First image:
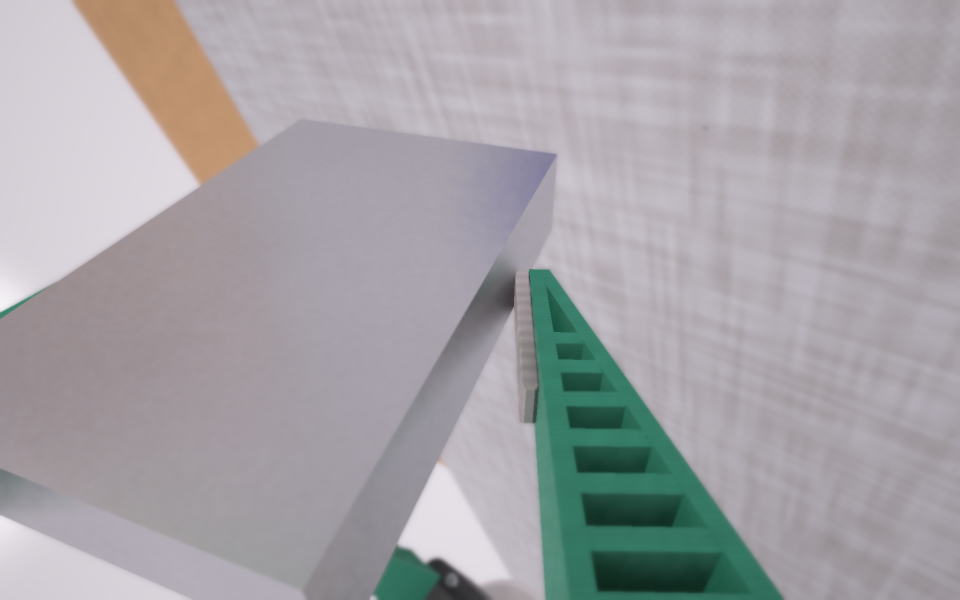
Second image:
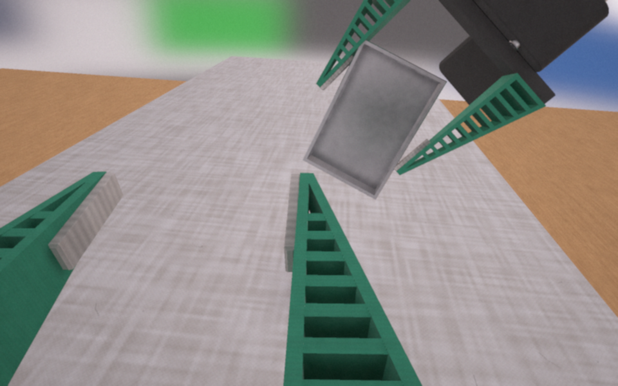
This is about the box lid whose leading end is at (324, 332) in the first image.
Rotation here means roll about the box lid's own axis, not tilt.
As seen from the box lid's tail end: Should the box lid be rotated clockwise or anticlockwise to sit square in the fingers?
anticlockwise

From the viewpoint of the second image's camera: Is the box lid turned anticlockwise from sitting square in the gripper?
yes

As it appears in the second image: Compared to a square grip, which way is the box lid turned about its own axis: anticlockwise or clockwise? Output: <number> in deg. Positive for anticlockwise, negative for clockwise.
+19.2

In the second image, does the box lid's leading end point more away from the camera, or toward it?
toward

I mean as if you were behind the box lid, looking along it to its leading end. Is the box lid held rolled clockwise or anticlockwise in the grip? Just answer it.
clockwise
